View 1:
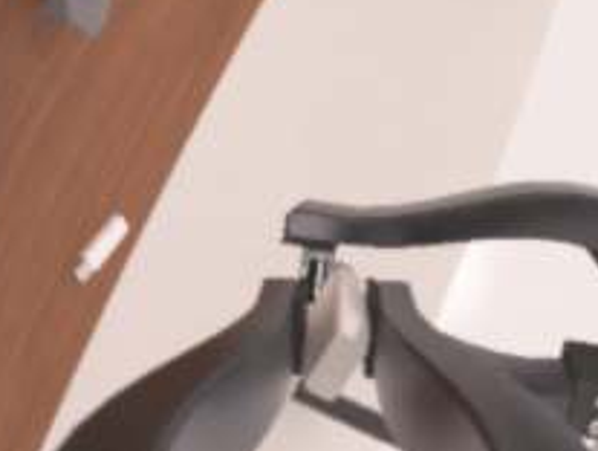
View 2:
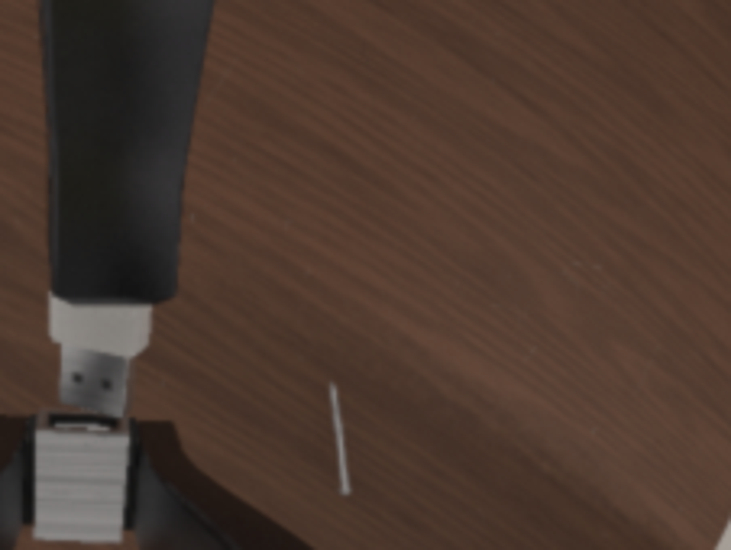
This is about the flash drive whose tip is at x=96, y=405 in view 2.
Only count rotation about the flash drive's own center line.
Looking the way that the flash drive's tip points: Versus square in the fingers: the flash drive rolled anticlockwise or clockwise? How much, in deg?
Clockwise, 28 degrees
